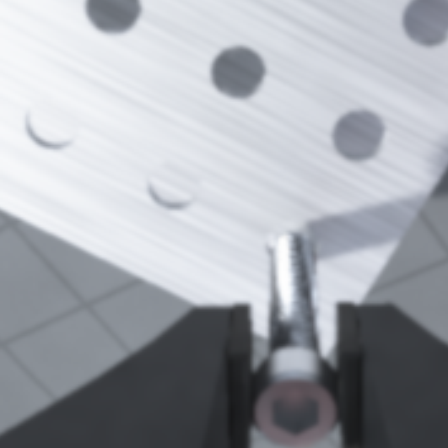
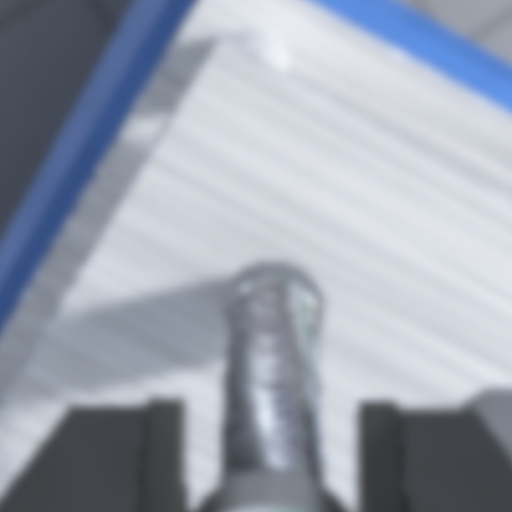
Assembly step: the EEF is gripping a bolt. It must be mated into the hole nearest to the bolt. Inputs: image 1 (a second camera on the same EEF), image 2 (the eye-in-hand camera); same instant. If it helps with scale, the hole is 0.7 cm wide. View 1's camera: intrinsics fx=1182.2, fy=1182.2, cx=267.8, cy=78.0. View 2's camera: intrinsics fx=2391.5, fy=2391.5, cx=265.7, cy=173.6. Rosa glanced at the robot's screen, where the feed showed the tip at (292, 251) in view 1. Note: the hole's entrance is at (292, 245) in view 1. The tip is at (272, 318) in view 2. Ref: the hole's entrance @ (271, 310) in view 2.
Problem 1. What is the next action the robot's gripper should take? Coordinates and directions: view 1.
It's lined up and straight, so slide it straight in.
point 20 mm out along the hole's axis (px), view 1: (294, 321)
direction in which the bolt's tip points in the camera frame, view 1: [0.01, -0.31, 0.95]
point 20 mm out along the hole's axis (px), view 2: (271, 443)
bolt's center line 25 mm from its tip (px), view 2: (271, 492)
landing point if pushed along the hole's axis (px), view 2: (272, 309)
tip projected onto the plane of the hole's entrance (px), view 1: (292, 245)
